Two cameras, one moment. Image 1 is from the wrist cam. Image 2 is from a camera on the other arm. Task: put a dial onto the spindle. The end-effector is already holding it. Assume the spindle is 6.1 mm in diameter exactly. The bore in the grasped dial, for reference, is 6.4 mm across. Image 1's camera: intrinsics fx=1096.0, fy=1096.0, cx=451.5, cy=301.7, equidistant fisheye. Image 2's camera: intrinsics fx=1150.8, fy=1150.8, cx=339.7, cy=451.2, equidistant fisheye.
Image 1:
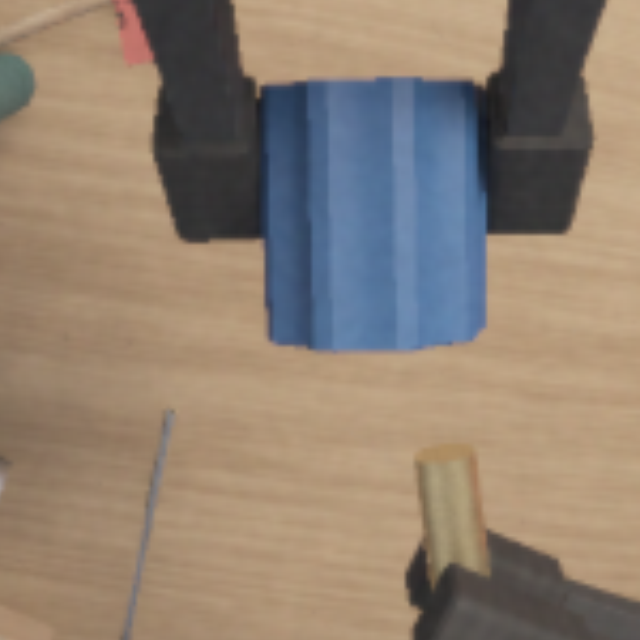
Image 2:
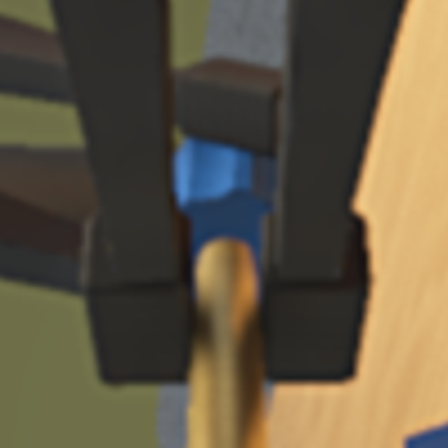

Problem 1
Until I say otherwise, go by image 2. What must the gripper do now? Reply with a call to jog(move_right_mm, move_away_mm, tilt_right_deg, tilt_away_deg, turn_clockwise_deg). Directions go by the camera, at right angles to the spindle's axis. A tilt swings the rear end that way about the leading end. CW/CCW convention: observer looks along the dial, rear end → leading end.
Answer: jog(-0.7, -5.1, -1, 6, 0)
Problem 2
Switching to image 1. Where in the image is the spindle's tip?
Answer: x=444, y=452
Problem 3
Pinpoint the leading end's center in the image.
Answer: x=375, y=333
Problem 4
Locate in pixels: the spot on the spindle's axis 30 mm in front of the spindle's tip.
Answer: x=406, y=143
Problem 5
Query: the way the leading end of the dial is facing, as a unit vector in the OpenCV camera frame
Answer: [0.01, 0.99, 0.14]
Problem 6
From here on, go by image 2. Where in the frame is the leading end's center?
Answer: x=233, y=272
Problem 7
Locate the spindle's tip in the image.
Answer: x=227, y=266
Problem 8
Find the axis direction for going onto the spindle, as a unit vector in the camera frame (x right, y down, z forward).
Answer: [0.09, 0.48, -0.87]
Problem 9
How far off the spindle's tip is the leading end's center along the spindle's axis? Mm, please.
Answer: 12.5 mm
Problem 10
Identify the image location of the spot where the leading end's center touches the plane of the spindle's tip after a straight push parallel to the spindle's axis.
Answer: x=234, y=311
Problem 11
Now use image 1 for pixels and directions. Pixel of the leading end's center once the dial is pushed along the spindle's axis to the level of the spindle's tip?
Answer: x=392, y=457
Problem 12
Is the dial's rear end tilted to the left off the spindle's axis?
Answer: No
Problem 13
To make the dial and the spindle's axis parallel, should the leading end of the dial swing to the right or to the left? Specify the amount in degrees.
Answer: Right, 6.0 degrees
